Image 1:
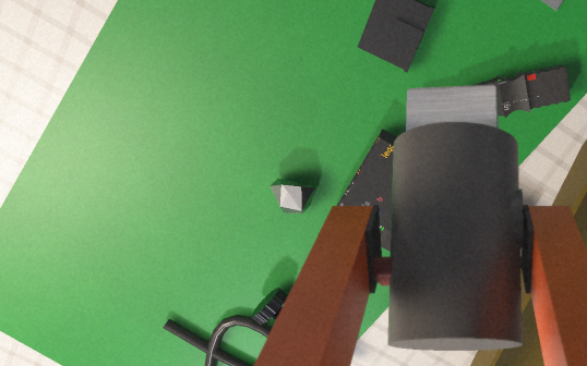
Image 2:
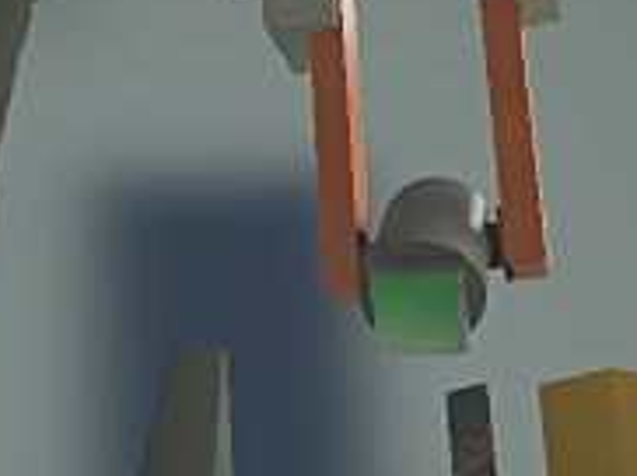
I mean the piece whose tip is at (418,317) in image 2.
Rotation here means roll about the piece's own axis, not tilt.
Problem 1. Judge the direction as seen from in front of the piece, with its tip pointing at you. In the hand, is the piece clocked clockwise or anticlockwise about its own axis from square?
clockwise
